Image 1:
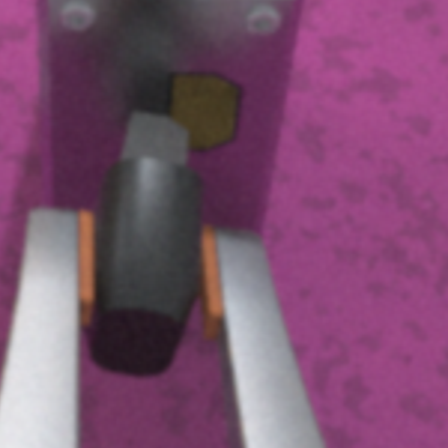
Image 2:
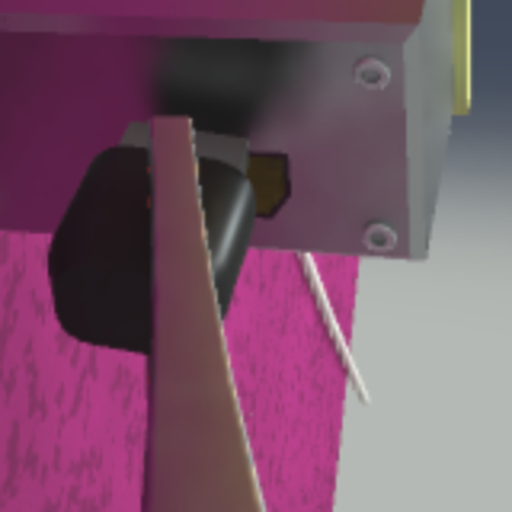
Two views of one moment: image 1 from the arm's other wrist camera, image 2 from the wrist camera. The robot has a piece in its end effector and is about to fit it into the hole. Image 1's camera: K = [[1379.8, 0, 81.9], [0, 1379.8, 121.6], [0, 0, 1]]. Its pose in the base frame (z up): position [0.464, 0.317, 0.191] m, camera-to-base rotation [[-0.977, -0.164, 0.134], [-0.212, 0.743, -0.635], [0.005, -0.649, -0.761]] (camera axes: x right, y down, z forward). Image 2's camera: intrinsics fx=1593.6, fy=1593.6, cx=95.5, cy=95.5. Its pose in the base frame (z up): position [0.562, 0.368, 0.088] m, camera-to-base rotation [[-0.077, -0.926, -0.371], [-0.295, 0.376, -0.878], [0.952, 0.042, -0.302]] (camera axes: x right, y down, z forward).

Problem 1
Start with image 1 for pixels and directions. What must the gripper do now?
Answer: Swing the piece's tail end 4° right, pivoting on its tip. Twist it 8° counterclockwise, as seen from its tail end. Move the piece 7 mm right and 2 mm towards the camera. Then push it straight in.
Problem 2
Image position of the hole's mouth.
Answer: (203, 113)
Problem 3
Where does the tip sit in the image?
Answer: (152, 149)
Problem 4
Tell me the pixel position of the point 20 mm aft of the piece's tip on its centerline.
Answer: (142, 263)
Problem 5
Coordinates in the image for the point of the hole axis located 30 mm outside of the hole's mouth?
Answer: (209, 289)
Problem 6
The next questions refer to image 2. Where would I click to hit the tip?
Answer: (188, 156)
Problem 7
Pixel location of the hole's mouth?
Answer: (224, 183)
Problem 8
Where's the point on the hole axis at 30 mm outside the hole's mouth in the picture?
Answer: (168, 336)
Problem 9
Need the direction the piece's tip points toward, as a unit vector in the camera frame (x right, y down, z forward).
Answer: [0.26, -0.48, 0.84]
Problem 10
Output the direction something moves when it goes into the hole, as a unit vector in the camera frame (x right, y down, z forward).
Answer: [0.28, -0.54, 0.80]
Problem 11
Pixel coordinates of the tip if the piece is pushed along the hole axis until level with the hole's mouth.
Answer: (196, 136)
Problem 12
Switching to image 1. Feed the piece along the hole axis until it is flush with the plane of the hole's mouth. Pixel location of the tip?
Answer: (152, 125)
